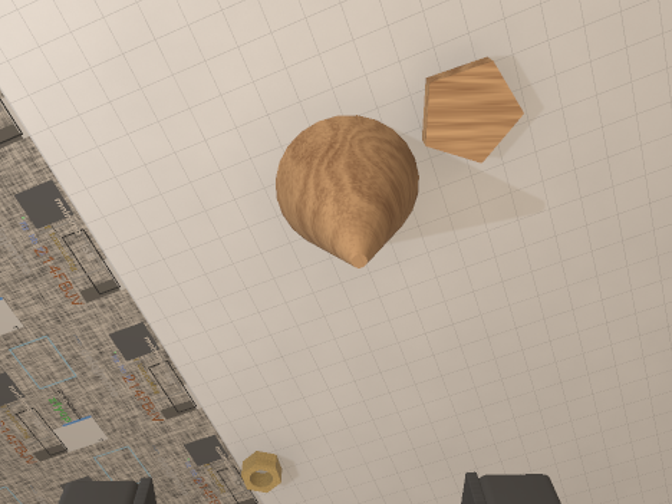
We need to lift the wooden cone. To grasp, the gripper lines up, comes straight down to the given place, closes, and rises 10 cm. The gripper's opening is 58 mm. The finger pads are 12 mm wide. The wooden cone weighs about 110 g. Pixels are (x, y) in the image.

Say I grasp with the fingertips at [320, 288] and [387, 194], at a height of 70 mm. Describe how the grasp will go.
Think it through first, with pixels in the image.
Way in: clear.
The fingers overlap it by 23 mm from their tips.
Width at the pads: 24 mm
Once gripped, the pads press on it about 20° from head-on.
Weight: about 110 g
Center of mass: [350, 203], 0 mm horizontally from the middle of where it's gripped
The pads can hold that.
Answer: It's held firmly, and lifts cleanly.
